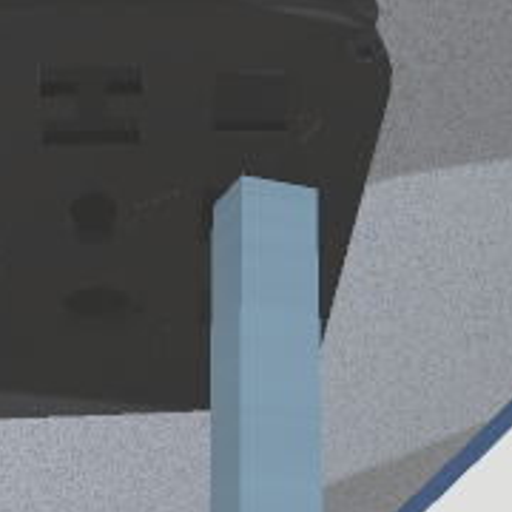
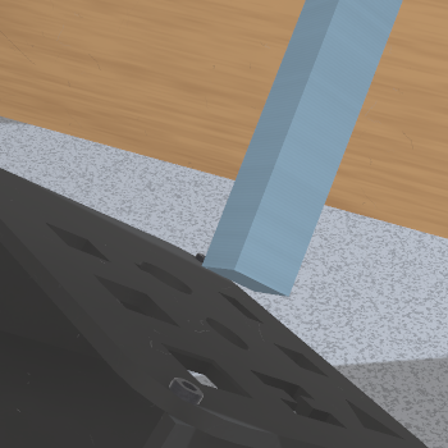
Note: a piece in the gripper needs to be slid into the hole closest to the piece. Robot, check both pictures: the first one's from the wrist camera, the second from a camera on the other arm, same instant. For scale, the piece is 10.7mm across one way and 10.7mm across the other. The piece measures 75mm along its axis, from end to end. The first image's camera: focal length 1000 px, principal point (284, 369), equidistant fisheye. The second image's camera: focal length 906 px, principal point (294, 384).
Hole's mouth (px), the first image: (256, 105)
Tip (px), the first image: (263, 197)
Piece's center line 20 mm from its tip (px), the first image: (264, 339)
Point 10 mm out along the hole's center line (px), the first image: (264, 154)
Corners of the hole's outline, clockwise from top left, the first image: (220, 75), (299, 76), (289, 133), (214, 133)
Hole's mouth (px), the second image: (207, 371)
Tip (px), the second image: (244, 281)
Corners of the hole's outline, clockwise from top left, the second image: (164, 345), (213, 360), (250, 396), (201, 382)
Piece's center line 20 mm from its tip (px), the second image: (290, 164)
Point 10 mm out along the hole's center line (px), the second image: (239, 318)
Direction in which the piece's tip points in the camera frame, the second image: [-0.36, 0.93, -0.05]
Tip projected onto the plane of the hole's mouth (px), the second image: (197, 360)
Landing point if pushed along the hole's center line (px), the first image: (252, 123)

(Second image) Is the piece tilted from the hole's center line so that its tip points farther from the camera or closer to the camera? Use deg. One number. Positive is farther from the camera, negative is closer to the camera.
-16

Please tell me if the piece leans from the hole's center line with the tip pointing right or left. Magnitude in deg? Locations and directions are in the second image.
10 degrees right

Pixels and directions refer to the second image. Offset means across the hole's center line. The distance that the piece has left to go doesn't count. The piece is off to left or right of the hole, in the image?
Left

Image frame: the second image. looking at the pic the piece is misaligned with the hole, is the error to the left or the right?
to the left

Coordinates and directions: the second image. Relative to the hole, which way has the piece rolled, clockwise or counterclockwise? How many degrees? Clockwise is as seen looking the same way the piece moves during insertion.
16 degrees clockwise

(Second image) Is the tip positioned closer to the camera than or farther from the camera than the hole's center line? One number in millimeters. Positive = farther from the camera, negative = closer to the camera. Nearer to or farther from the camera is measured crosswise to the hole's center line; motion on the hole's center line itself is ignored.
2.6

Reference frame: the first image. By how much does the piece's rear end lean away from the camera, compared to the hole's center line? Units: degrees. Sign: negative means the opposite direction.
17

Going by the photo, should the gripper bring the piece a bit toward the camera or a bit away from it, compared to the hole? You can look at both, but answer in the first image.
A bit toward the camera, 3.4 mm.

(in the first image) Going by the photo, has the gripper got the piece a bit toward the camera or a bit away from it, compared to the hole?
A bit away from the camera, 3.4 mm.
